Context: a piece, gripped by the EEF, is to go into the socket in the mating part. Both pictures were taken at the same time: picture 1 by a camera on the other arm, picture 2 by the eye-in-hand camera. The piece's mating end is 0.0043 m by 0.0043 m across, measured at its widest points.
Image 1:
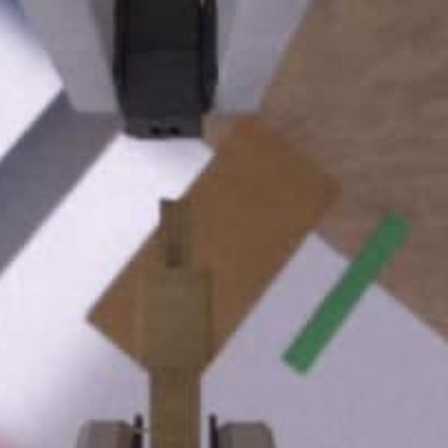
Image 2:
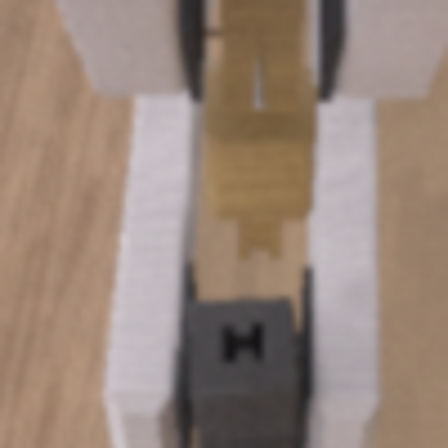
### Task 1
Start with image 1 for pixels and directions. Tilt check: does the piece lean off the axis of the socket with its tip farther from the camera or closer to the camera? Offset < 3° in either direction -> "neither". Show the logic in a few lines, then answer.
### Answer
If it were straight, the piece would be seen about 80° from end-on
It's seen about 80° from end-on
Its tail end leans 80 - 80 = 0°
So: neither
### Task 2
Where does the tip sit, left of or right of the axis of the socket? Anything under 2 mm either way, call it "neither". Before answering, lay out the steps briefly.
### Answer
Tip at x=175, y=199, socket at x=165, y=131
Gap along the axis ≈ 11.5 mm
Pushed straight in, it lands at x=175, y=122
Its miss has a component of 9.8 px right
Scale that way ≈ 6.67 px/mm
Offset = 9.8 / 6.67 = 1.5 mm
So: neither
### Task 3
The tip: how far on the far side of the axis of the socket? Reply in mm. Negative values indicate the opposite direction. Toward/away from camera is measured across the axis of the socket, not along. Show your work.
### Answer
Image 1: tip at x=175, y=199, socket at x=165, y=131
Image 2: tip at x=259, y=242, socket at x=243, y=342
Let g be the gap along the axis, d the offset away from image 1's camera, and s the offset to the right in image 1
s ≈ 1.5 mm
In image 1 it looks 9.8 mm out along the axis: 0.96 g + 0.27 d = 9.8
In image 2 it looks 10.0 mm out along the axis: 0.5 g - 0.86 d - 0.04 s = 10.0
Solving: g = 11.6 mm, d = -5.0 mm
So: -5.0
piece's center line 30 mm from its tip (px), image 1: x=175, y=427
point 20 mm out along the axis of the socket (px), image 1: x=164, y=262
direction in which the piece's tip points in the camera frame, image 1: [0.00, -0.97, 0.26]
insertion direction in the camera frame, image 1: [0.00, -0.97, 0.26]
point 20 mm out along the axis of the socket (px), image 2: x=243, y=233
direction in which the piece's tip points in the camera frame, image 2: [-0.01, 0.63, 0.78]
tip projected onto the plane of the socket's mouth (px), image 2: x=259, y=303
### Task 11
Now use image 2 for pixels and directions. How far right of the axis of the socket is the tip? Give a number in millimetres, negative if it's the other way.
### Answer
1.6
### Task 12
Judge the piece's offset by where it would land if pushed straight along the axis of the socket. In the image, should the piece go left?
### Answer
Yes
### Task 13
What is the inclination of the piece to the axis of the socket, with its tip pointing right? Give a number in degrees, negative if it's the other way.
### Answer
0
